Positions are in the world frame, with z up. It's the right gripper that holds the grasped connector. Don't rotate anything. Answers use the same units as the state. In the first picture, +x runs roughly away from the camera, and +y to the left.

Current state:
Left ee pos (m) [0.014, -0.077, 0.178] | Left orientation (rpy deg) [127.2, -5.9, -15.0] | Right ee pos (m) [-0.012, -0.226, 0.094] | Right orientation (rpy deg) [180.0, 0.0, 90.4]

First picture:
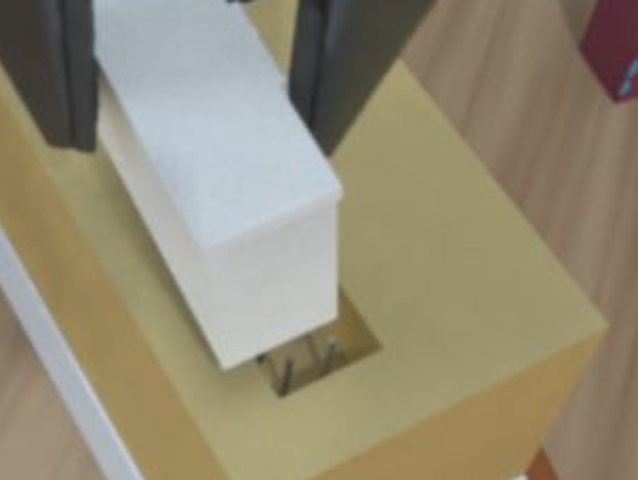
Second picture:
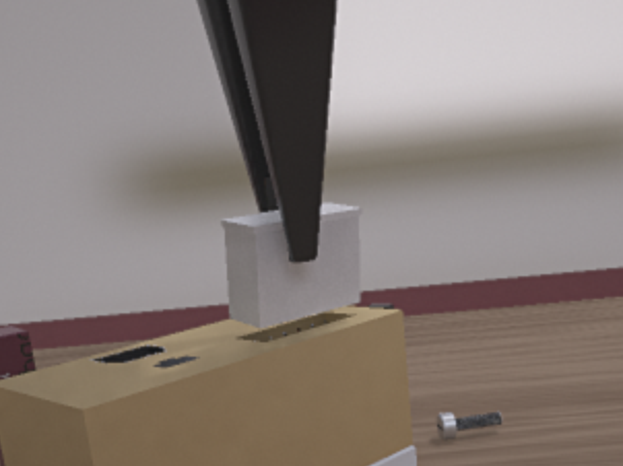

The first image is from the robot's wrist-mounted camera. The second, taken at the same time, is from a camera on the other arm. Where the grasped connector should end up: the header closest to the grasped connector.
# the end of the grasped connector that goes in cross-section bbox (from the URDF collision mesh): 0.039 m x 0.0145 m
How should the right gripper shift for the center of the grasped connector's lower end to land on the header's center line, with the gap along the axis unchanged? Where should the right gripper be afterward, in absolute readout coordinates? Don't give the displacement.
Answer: [-0.013, -0.231, 0.094]
